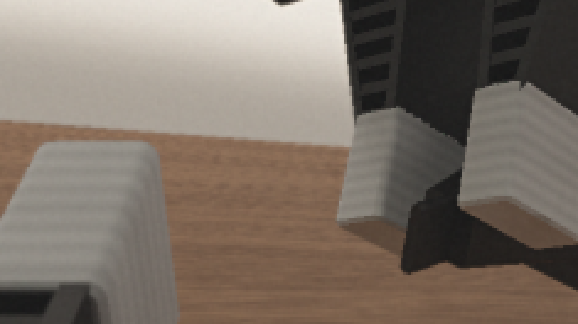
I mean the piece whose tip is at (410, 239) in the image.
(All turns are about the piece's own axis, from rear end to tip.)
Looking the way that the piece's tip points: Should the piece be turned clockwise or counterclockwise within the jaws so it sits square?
clockwise
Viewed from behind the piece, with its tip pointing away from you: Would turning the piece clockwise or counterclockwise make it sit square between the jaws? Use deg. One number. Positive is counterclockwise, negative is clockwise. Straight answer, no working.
-29
